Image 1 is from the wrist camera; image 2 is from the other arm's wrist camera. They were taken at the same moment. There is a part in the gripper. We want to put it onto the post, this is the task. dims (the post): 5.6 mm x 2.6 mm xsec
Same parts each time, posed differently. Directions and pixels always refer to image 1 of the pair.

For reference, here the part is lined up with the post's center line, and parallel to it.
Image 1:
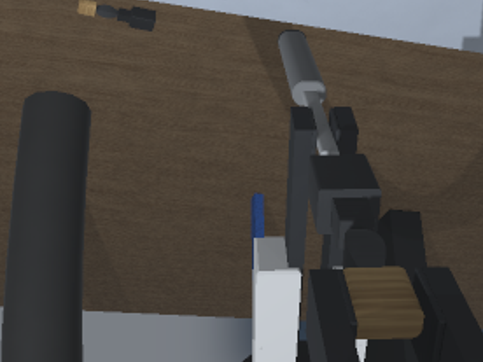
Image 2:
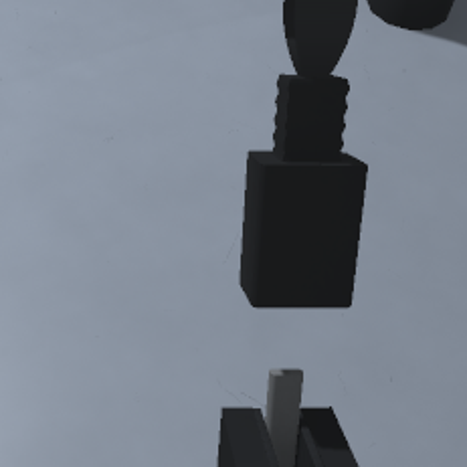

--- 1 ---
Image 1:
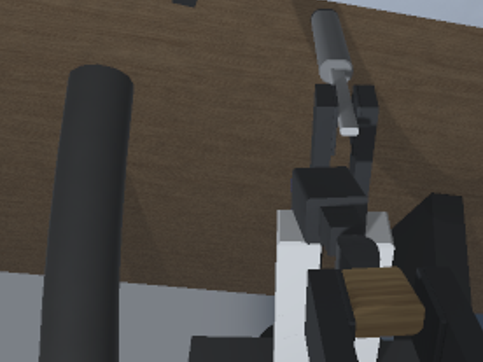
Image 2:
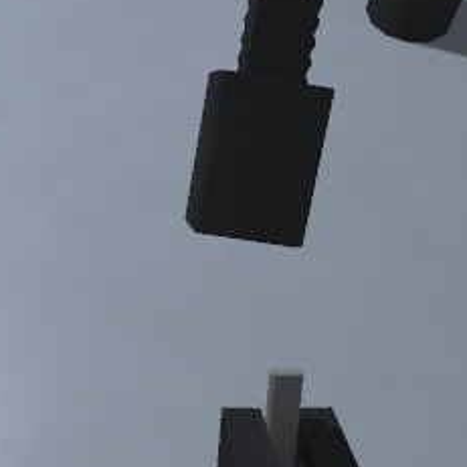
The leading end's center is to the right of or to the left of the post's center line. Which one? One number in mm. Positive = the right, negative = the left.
-11.1
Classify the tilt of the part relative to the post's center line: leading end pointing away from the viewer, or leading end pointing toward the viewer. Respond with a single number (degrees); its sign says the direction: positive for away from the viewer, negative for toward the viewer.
4
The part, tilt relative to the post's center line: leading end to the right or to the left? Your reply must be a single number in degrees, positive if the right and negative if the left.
-9
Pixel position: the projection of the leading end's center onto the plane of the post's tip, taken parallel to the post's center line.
(315, 150)
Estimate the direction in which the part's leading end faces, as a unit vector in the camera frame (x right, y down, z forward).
[-0.13, -0.42, 0.90]
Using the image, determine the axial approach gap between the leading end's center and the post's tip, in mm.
24.5

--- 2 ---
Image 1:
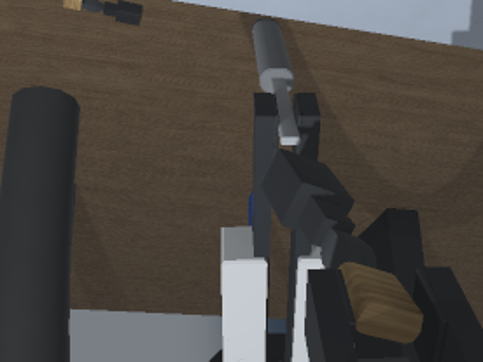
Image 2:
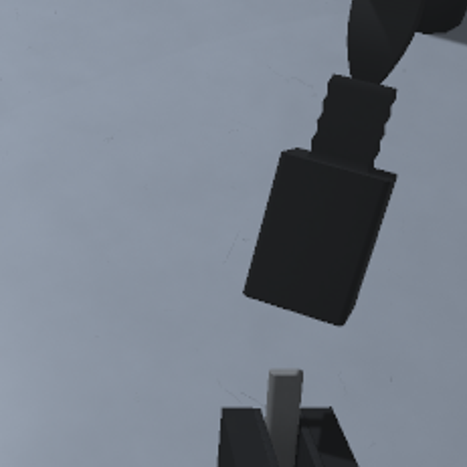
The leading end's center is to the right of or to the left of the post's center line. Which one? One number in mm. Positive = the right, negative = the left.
-1.1
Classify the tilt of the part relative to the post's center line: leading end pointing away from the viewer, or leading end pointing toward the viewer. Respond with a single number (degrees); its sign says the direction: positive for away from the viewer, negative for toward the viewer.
-3
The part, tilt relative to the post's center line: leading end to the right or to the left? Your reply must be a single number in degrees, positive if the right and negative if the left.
-11
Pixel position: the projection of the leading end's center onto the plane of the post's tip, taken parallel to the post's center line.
(289, 155)
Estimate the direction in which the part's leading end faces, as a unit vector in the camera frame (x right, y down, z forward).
[-0.25, -0.48, 0.84]
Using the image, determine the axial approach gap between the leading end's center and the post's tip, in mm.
13.6
